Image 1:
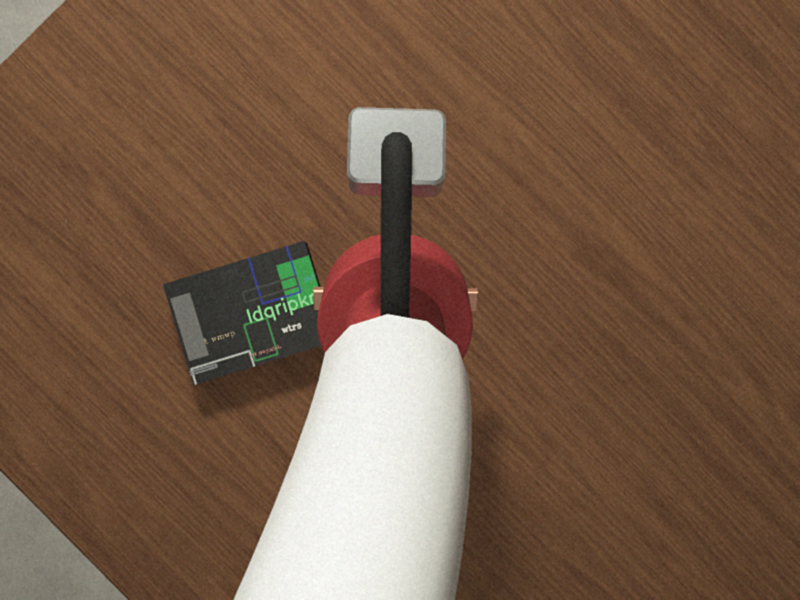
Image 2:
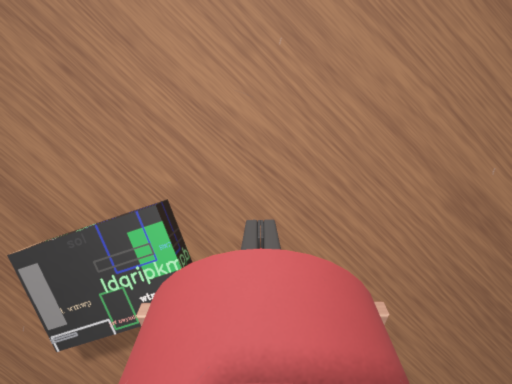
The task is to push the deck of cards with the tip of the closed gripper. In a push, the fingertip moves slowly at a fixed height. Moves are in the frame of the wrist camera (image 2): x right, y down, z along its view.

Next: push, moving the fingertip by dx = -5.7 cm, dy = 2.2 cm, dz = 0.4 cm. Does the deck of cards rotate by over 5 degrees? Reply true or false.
false

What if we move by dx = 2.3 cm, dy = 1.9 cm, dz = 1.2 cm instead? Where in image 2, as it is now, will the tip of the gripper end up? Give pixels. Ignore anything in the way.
(297, 254)

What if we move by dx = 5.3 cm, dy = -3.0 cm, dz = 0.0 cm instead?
(350, 174)

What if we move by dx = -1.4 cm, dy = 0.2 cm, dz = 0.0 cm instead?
(237, 229)
